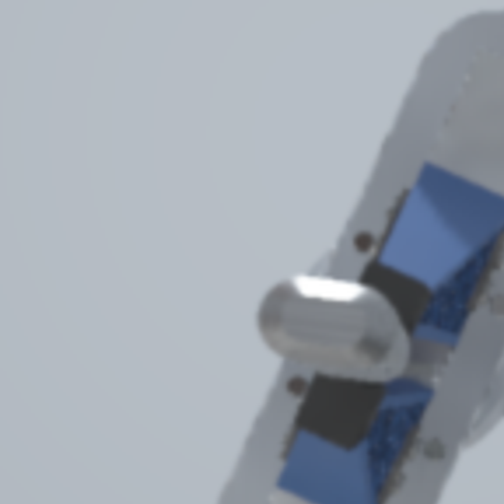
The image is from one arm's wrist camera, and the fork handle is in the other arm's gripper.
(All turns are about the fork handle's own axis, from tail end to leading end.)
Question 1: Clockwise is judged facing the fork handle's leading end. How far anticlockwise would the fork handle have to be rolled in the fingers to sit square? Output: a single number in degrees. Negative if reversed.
-17
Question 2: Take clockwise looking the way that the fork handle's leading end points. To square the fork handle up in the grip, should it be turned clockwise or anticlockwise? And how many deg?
Anticlockwise, 17°
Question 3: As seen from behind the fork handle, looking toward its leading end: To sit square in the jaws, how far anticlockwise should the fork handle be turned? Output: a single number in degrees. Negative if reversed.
+17
